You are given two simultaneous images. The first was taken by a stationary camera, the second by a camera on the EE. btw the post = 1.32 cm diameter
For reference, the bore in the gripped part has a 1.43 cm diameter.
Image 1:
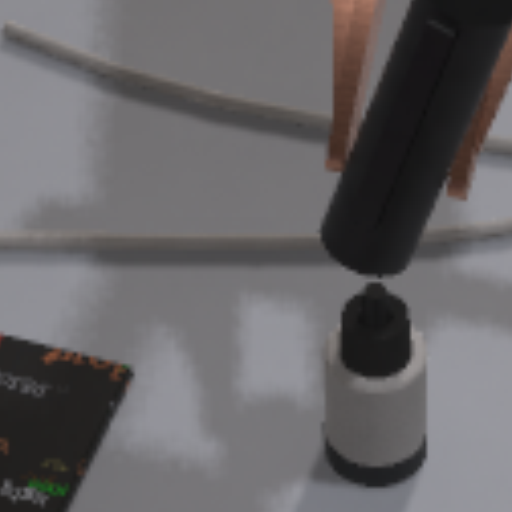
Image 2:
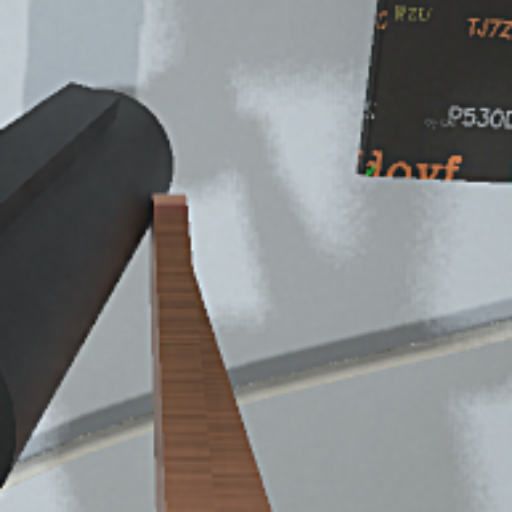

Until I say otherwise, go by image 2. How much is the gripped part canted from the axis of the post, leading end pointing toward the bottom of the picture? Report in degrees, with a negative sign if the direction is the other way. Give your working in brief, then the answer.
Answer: Leading end at (99, 162)
30 mm back along its center line: (16, 254)
If it were straight, that would be at (122, 209)
The difference has a component of 47.2 px toward the bottom of the picture
At about 12.32 px/mm, that's 47.2 / 12.32 = 3.8 mm
Its rear end leans asin(3.8 / 30) = 7° that way, so its leading end points toward the top of the picture
Final answer: -7
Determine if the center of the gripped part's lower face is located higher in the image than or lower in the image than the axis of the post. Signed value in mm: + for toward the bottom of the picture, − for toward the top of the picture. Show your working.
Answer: Leading end at (99, 162), post at (87, 181)
Gap along the axis ≈ 15.8 mm
Pushed straight on, it lands at (92, 147)
Its miss has a component of 34.3 px toward the top of the picture
Scale that way ≈ 7.86 px/mm
Offset = 34.3 / 7.86 = 4.4 mm
Final answer: -4.4
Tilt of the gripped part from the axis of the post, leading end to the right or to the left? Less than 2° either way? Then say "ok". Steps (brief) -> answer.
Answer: Leading end at (99, 162)
30 mm back along its center line: (16, 254)
If it were straight, that would be at (122, 209)
The difference has a component of 105.6 px to the left
At about 12.63 px/mm, that's 105.6 / 12.63 = 8.4 mm
Its rear end leans asin(8.4 / 30) = 16° that way, so its leading end points to the right
Final answer: right
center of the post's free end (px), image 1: (375, 290)
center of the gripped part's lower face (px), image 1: (365, 243)
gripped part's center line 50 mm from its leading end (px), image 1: (458, 21)
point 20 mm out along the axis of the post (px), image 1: (375, 209)
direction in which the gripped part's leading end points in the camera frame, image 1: [-0.24, 0.76, 0.60]
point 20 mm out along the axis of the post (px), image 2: (95, 208)
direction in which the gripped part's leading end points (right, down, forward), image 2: [0.22, -0.34, 0.91]
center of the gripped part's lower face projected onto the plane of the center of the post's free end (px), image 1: (365, 307)
